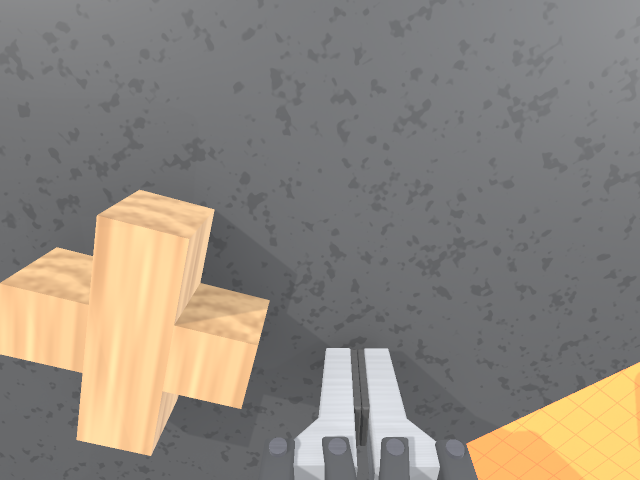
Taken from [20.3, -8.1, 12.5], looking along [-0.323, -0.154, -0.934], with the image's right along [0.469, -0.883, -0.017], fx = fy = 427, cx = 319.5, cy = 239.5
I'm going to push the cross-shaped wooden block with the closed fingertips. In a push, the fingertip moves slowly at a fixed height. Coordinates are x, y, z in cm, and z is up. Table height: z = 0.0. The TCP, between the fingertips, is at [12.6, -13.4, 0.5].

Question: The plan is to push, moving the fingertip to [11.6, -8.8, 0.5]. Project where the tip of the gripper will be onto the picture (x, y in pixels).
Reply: [221, 335]

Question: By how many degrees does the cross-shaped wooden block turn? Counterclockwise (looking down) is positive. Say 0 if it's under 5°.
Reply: 0
